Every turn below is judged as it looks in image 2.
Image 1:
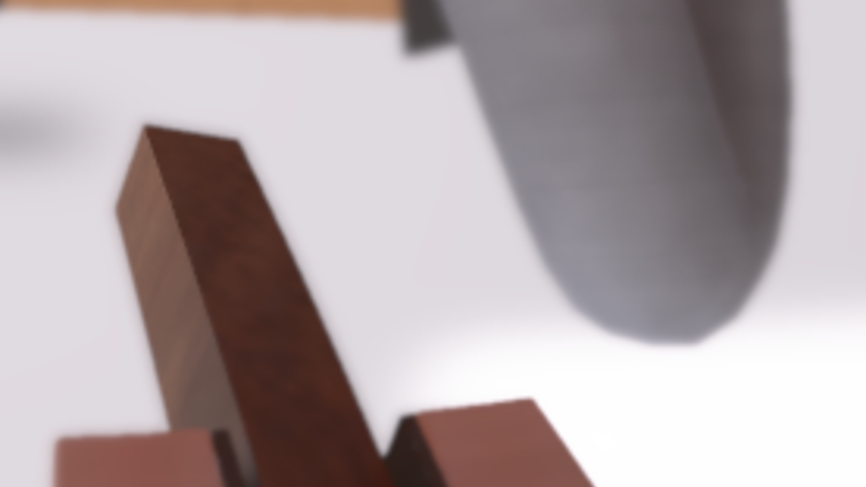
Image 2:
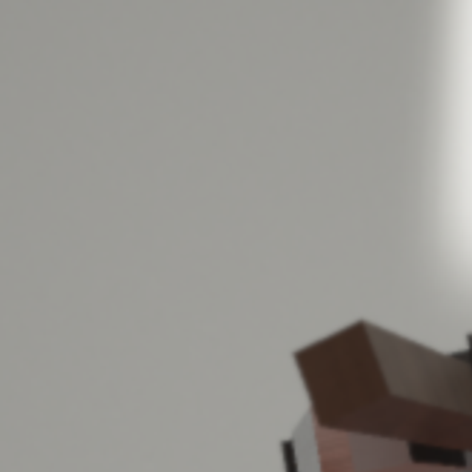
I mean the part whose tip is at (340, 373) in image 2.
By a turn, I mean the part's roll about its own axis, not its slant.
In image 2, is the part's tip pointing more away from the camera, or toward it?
Toward
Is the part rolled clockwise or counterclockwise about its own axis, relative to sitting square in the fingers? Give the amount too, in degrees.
11° counterclockwise
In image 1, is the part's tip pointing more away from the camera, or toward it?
Away
